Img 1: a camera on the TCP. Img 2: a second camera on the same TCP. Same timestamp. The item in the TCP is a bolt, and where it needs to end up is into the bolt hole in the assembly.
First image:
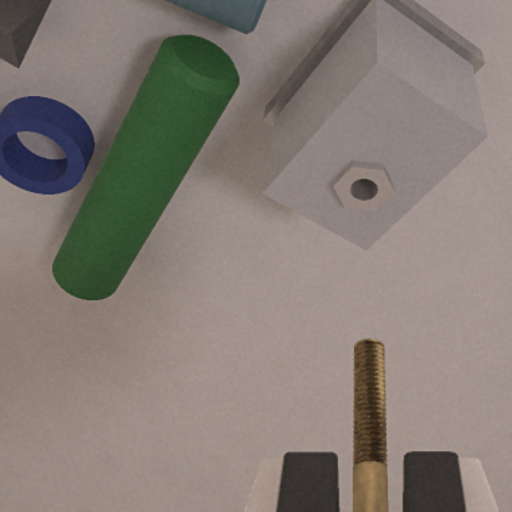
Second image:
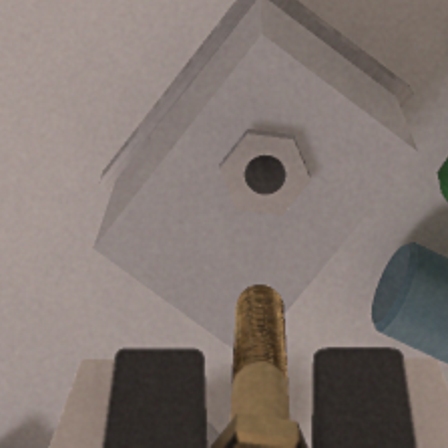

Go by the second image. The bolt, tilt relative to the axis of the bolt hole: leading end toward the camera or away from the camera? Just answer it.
away

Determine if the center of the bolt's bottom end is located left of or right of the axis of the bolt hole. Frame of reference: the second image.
left

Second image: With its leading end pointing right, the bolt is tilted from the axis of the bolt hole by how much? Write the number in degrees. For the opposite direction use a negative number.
0
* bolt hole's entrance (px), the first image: [364, 189]
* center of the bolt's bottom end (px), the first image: [369, 346]
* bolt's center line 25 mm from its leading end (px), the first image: [370, 502]
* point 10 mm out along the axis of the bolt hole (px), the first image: [364, 223]
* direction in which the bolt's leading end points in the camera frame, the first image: [0.01, -0.74, 0.67]
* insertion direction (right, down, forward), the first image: [0.01, -0.67, 0.74]
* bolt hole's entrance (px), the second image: [265, 174]
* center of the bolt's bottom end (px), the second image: [259, 306]
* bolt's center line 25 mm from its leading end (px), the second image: [260, 414]
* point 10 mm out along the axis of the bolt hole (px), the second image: [265, 202]
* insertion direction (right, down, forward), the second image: [0.02, -0.17, 0.99]
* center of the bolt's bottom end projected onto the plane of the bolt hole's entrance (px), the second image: [258, 175]
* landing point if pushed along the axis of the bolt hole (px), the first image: [368, 189]

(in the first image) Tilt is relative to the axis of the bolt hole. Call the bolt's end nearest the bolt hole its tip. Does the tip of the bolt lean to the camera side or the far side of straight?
It leans to the camera side, by 6°.

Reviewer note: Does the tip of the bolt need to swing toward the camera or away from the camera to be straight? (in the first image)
The tip needs to swing 6° away from the camera.

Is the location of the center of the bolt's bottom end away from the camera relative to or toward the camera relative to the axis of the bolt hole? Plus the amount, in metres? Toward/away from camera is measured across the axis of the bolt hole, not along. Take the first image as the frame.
toward, 0.0001 m
